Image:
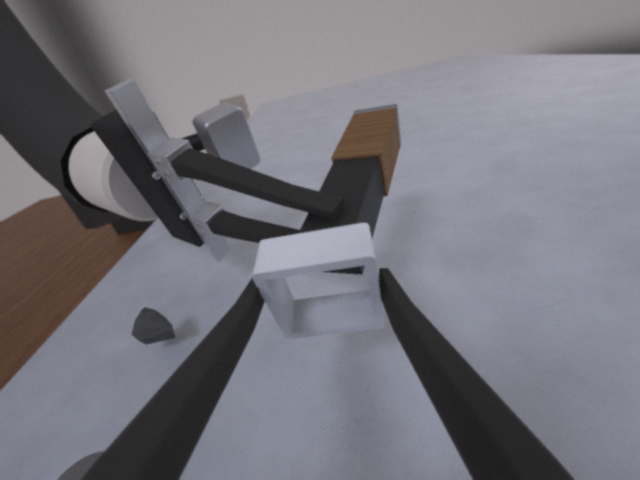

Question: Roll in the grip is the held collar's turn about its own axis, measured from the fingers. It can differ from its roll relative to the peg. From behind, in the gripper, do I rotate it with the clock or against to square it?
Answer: with
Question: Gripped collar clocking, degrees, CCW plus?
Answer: +11.5°
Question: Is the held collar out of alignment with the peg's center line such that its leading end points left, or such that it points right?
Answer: left
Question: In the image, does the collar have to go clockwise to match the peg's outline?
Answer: No.
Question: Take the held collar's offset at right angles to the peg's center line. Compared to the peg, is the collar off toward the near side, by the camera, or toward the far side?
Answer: Toward the near side, 2 mm.
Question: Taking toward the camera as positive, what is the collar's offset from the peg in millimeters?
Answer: 2 mm
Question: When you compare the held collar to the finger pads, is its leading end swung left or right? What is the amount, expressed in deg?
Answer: 0.0°
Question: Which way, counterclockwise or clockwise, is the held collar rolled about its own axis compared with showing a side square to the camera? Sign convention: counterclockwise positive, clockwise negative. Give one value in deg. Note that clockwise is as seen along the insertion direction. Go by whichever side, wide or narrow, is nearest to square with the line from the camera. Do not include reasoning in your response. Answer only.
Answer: 11.3
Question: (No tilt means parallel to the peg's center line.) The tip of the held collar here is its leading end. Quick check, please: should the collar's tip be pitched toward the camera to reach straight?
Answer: Yes
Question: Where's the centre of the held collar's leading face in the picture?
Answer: [323, 269]
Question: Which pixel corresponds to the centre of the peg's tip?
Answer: [330, 255]
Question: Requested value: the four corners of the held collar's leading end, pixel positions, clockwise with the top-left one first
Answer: [258, 240], [368, 221], [378, 293], [288, 305]
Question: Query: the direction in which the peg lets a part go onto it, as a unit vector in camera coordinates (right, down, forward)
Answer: [0.30, -0.71, 0.63]
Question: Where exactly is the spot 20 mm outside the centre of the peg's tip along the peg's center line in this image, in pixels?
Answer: [317, 290]
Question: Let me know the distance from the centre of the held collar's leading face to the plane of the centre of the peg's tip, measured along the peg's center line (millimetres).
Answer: 10 mm
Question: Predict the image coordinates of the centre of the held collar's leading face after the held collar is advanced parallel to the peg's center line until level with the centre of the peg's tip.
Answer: [329, 252]
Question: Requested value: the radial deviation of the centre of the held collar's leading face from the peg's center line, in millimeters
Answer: 2 mm
